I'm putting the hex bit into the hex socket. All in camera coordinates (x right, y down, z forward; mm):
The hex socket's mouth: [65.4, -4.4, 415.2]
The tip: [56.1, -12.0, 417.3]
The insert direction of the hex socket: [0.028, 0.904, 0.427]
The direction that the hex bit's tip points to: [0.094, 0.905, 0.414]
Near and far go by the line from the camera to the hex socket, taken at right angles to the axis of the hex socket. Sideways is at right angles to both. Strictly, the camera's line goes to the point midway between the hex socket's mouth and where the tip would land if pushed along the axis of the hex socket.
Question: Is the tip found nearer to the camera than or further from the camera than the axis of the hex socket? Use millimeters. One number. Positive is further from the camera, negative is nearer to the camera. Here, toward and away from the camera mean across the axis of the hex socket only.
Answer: 4
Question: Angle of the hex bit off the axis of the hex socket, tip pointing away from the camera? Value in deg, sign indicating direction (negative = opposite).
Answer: 0
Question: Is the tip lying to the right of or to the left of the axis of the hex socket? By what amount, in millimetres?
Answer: 10 mm left
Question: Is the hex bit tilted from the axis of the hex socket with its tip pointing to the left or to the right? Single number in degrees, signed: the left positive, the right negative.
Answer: -4
